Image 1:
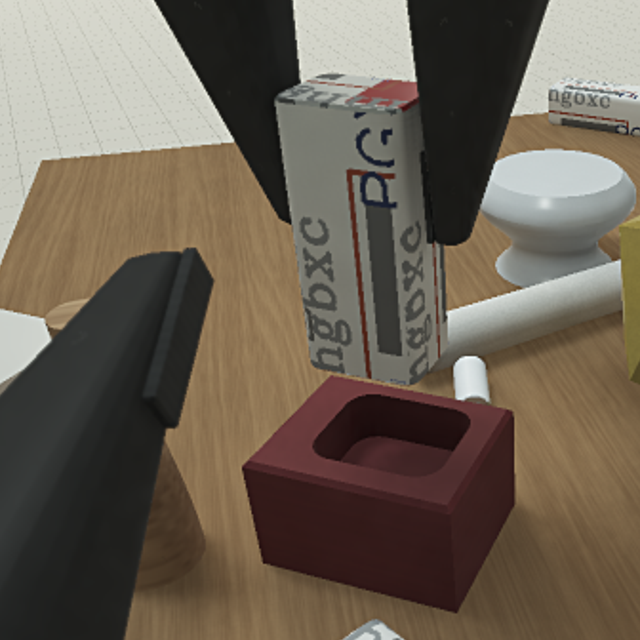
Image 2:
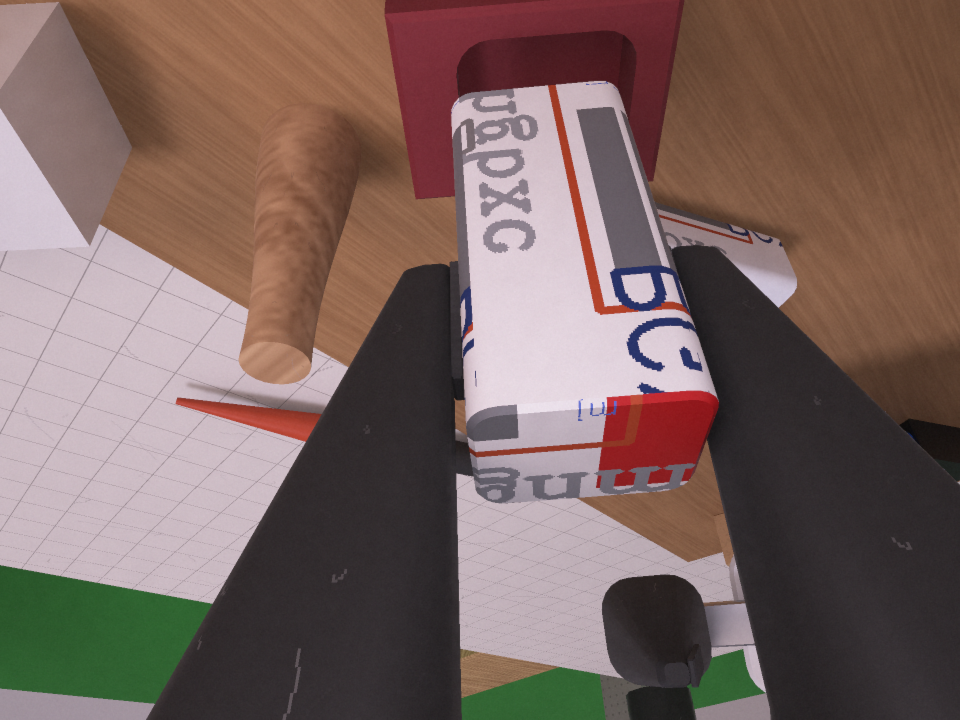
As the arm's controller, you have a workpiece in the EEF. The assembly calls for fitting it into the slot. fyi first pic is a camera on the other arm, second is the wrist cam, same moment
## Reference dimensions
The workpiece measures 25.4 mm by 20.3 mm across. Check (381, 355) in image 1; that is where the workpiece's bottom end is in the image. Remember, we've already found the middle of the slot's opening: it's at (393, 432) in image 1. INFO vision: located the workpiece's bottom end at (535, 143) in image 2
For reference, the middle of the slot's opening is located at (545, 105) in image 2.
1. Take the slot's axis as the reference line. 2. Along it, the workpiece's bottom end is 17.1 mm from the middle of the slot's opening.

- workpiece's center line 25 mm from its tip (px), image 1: (371, 249)
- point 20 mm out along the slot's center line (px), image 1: (385, 356)
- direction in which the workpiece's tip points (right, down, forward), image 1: [-0.02, 0.85, 0.52]
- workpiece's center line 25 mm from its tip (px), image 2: (553, 252)
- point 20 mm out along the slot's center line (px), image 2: (558, 176)
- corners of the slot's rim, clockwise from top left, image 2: (453, 42), (641, 27), (624, 158), (465, 170)
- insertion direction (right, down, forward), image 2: [-0.04, -0.80, 0.60]
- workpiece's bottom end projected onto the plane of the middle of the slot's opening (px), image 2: (526, 84)
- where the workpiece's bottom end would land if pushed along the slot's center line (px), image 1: (387, 419)

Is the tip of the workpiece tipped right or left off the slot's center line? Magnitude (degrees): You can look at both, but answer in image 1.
1° left

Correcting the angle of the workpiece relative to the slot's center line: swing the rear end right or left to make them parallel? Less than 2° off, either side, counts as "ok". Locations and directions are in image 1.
ok

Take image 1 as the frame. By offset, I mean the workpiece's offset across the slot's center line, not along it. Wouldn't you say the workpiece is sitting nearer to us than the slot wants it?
No

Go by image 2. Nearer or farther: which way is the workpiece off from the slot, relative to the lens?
Nearer

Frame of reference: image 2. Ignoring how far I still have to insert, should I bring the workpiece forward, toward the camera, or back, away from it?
I should bring it back.
